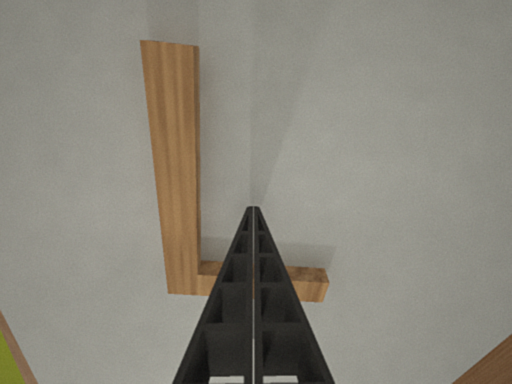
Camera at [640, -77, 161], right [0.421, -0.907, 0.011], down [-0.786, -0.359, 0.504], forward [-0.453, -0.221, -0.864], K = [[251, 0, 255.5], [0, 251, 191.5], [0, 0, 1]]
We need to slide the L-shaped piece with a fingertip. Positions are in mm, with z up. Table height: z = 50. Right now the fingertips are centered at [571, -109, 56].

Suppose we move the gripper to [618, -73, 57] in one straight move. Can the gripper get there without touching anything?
Yes.

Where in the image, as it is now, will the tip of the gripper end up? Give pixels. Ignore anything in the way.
[221, 98]

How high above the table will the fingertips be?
7 mm

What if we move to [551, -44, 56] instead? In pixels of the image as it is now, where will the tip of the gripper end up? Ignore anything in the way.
[117, 201]

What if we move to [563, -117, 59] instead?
[261, 235]

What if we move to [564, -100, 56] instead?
[233, 221]

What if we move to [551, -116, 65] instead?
[250, 259]

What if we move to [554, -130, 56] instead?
[275, 251]

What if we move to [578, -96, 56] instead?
[236, 196]
